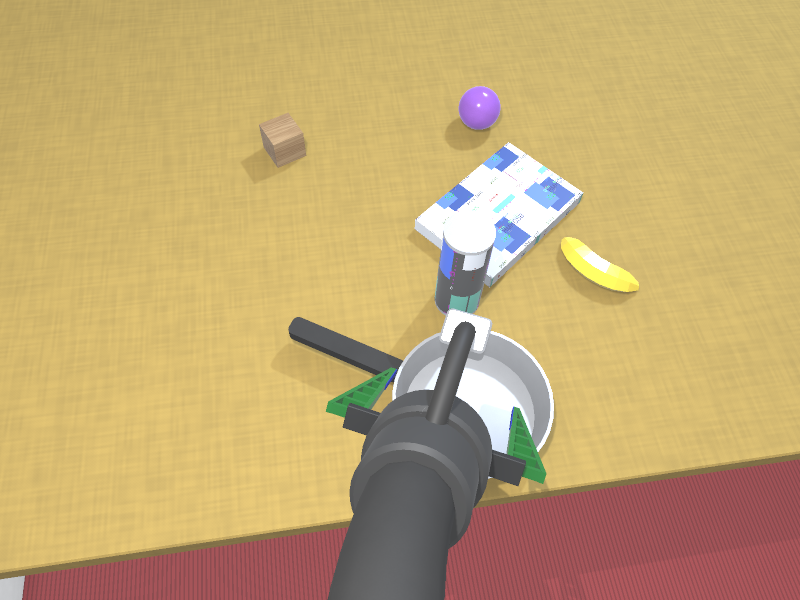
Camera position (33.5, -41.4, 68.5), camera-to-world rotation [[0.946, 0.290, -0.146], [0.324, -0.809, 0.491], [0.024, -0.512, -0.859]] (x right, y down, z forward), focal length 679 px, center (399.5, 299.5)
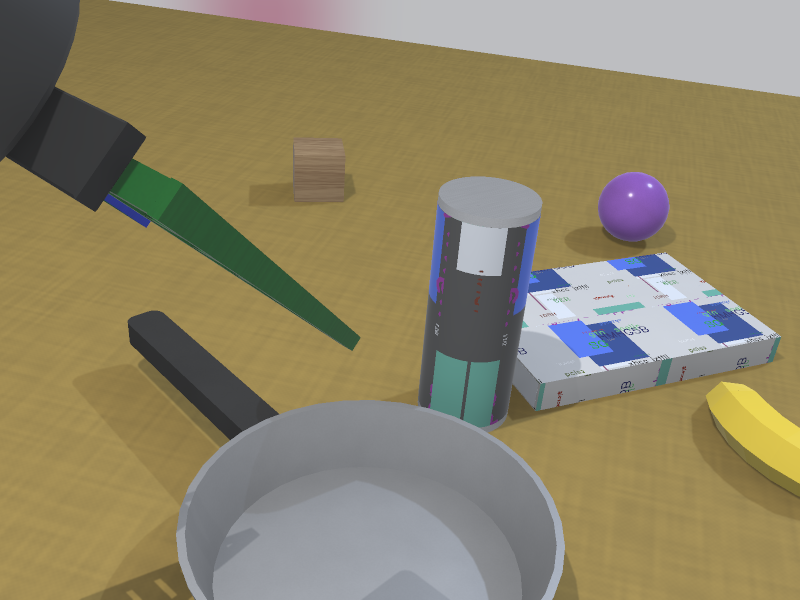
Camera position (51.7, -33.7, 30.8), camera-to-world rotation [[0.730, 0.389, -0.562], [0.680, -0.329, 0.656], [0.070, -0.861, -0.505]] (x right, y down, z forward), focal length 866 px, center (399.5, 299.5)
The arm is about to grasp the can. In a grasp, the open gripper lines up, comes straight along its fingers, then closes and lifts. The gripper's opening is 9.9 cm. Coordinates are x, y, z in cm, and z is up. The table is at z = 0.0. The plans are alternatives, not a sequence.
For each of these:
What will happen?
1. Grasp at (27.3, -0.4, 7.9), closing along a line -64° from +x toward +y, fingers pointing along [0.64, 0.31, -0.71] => It's held firmly, and lifts cleanly.
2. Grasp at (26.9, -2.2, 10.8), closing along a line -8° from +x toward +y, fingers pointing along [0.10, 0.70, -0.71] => A finger catches its edge, and pushes it aside.
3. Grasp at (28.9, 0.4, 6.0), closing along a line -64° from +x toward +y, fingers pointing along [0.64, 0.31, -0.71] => It's held firmly, and lifts cleanly.
